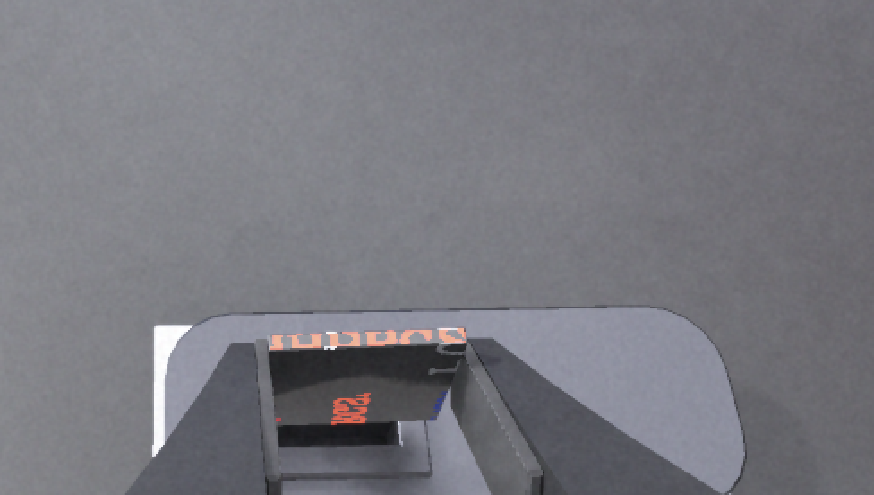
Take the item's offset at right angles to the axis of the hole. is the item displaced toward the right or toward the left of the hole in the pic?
toward the right
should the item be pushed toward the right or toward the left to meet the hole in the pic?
toward the left
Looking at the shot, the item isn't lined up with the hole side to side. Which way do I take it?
Left
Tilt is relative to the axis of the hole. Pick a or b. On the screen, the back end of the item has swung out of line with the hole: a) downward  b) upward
b
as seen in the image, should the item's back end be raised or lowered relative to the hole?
it should be lowered.
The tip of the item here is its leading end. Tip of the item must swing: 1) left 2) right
1
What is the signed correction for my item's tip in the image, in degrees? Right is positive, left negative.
-3.5°
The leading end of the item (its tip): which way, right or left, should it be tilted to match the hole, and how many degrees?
Left, 3.5°
